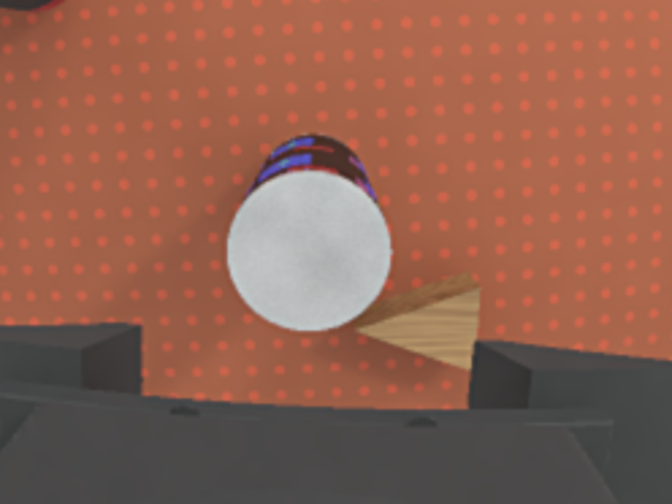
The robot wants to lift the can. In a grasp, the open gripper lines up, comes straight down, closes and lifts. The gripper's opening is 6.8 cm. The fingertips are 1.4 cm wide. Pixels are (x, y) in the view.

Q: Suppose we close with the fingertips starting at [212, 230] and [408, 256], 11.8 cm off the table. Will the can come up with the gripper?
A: Yes.
